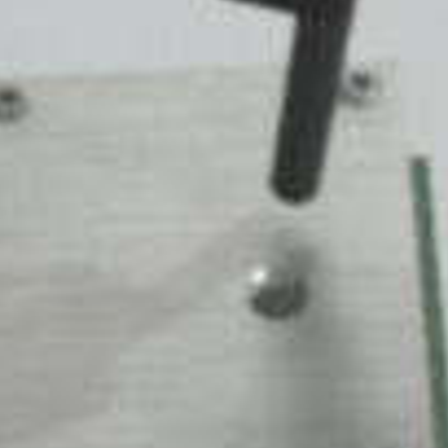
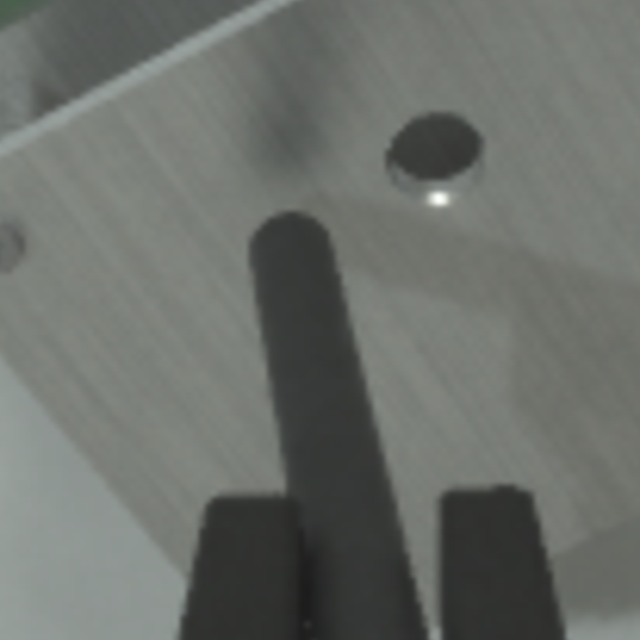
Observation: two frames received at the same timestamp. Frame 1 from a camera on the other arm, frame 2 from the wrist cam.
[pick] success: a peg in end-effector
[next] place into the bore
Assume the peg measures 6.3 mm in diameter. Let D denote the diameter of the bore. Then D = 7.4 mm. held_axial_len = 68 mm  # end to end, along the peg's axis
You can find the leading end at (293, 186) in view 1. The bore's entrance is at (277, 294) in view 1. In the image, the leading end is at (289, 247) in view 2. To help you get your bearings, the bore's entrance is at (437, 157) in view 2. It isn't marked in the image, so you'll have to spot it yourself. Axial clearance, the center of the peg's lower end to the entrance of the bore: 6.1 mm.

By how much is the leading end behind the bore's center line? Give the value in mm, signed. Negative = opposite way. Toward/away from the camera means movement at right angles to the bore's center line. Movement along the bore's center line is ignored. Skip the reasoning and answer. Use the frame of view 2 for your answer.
2.9

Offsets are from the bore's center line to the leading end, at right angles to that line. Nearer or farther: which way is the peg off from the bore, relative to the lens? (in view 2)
Farther

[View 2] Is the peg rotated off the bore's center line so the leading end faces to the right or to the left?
left

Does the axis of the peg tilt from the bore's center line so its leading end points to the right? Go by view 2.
no

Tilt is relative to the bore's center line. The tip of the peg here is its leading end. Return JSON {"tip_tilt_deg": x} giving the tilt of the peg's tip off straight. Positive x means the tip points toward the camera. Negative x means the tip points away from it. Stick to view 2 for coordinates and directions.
{"tip_tilt_deg": -9}

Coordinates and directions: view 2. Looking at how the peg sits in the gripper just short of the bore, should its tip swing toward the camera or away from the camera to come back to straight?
Its tip should swing 9° toward the camera.

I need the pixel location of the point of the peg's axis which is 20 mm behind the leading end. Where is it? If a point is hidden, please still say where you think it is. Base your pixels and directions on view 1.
(311, 89)

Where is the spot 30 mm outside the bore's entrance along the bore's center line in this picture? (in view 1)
(272, 124)

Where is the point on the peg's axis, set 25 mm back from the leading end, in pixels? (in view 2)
(322, 404)

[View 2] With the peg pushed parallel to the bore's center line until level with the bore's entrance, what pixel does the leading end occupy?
(287, 203)

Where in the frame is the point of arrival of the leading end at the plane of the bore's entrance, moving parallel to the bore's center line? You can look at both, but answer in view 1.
(294, 219)
